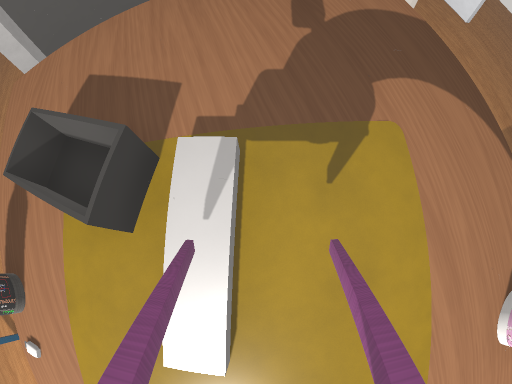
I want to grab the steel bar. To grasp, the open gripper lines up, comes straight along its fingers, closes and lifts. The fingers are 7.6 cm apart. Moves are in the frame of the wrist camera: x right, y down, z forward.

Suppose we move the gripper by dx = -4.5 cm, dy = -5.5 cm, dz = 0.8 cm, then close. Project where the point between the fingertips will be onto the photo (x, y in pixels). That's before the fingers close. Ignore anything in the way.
[185, 149]

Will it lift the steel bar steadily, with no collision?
No

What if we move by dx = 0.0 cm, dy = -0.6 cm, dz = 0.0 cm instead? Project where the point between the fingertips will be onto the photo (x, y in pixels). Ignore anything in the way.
[262, 235]

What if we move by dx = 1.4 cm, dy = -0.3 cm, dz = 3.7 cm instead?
[281, 230]

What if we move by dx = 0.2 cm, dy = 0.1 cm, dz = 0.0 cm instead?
[264, 247]
